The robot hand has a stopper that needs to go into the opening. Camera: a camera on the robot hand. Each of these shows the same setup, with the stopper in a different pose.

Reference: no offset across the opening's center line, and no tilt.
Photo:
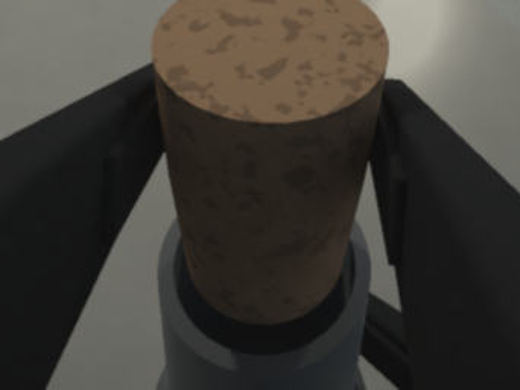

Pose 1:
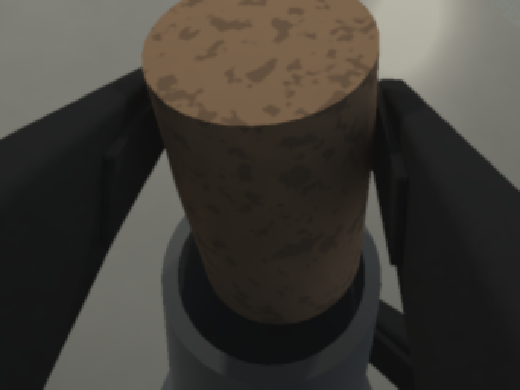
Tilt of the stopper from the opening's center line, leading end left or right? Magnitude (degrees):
right, 6 deg
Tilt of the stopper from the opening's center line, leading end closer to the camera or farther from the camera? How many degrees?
farther, 1 deg
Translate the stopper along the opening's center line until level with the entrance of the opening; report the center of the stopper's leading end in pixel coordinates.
[282, 249]
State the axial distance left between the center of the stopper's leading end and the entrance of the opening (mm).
1.8 mm

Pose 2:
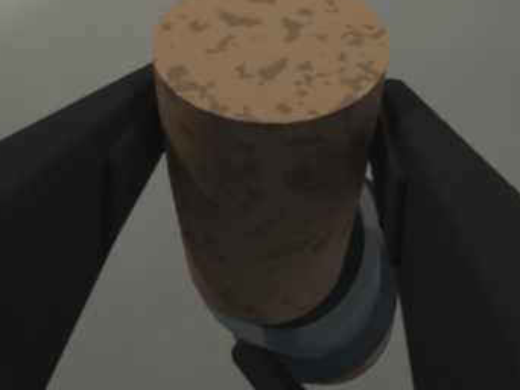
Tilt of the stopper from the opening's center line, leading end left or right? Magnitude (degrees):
left, 8 deg
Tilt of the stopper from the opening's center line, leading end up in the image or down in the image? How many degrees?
down, 26 deg
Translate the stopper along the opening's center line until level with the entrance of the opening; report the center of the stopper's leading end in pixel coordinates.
[276, 256]
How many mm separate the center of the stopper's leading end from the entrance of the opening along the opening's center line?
Unclear when looking along the axis: about 8 to 22 mm. A side view would help.

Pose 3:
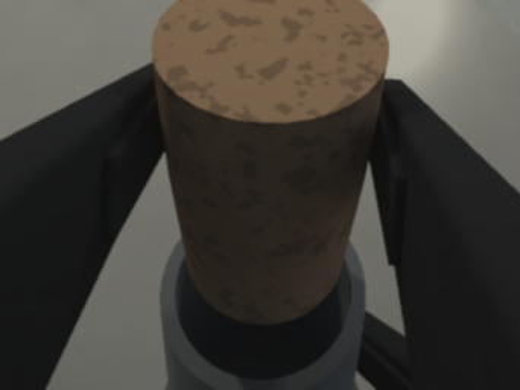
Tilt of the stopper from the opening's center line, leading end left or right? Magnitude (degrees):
0 deg
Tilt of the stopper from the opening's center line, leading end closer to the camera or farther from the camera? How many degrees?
0 deg
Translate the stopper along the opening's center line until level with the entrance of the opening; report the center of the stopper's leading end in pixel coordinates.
[264, 284]
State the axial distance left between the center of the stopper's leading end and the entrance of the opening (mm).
11.5 mm

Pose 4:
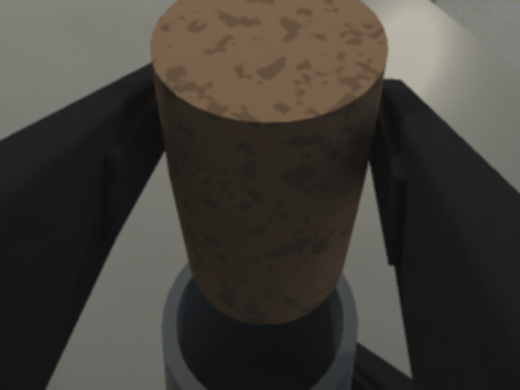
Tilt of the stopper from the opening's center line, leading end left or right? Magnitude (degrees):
right, 1 deg
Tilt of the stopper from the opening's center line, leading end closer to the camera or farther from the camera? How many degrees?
farther, 3 deg
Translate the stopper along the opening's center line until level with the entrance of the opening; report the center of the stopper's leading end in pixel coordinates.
[264, 325]
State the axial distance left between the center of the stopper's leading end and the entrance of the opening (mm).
22.4 mm

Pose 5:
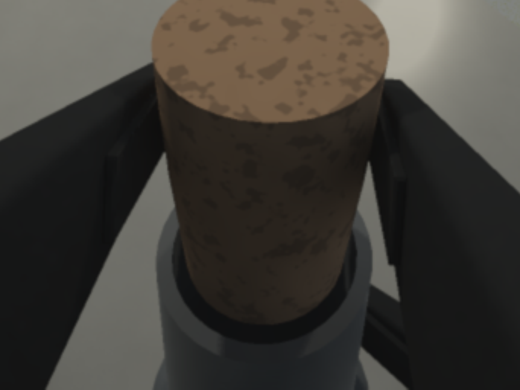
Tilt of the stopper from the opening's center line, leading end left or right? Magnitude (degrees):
0 deg
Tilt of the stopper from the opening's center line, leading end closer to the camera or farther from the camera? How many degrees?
0 deg
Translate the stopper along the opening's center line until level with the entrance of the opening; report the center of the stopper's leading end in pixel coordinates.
[265, 246]
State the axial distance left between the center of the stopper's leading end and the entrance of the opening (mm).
0.7 mm

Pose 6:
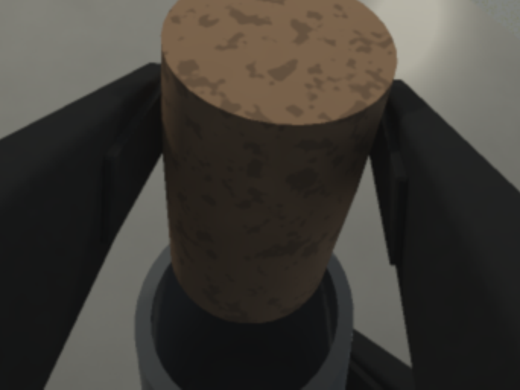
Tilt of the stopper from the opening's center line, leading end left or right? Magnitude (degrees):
left, 5 deg
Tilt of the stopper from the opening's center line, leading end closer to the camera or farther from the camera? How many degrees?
0 deg
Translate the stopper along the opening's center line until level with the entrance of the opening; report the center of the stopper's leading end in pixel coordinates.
[249, 273]
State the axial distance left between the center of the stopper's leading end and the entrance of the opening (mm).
8.8 mm
